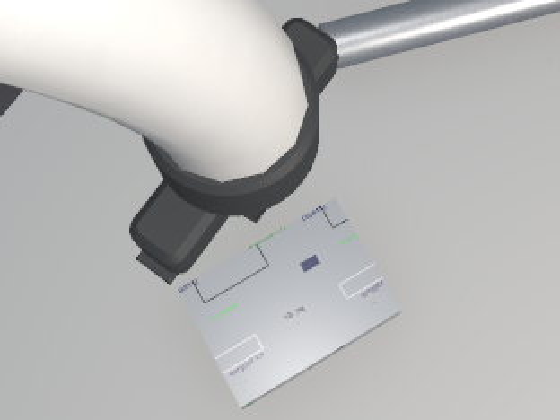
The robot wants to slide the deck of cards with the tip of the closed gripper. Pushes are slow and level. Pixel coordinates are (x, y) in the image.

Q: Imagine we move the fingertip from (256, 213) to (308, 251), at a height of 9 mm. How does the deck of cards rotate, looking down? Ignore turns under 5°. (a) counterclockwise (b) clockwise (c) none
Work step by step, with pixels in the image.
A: In the image, it goes mostly right.
The center of mass is at (289, 301).
The push's line passes above the center of mass.
Pushing right, above the center of mass, turns it clockwise.
Answer: b
